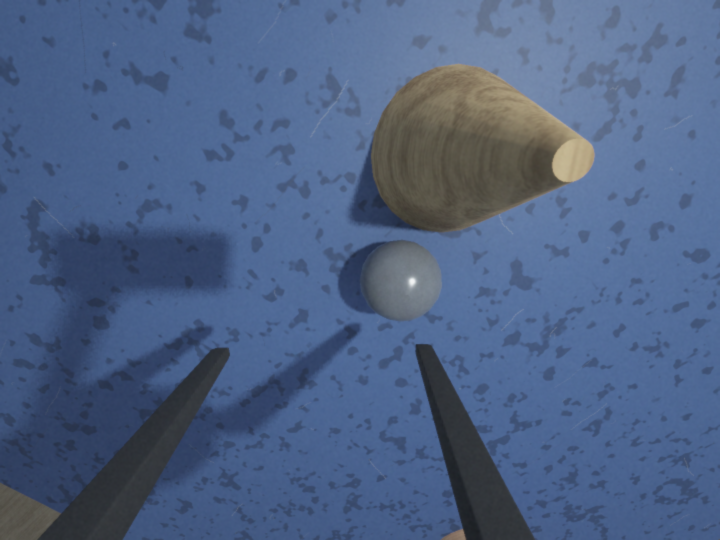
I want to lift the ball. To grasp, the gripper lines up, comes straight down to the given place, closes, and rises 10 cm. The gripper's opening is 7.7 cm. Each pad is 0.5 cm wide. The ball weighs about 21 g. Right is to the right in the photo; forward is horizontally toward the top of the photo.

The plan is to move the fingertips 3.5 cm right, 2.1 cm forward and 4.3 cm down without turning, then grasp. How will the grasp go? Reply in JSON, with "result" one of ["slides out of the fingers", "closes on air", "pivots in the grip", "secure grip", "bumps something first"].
{"result": "secure grip"}

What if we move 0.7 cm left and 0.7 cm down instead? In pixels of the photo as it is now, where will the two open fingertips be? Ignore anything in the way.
(218, 342) and (395, 338)

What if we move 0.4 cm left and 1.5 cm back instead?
(226, 380) and (404, 376)

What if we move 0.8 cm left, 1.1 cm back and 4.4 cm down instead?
(248, 319) and (386, 317)

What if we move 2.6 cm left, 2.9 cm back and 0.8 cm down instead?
(189, 393) and (352, 390)

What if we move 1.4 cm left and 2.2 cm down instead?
(218, 324) and (378, 321)

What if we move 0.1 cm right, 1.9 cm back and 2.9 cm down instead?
(257, 347) and (404, 344)
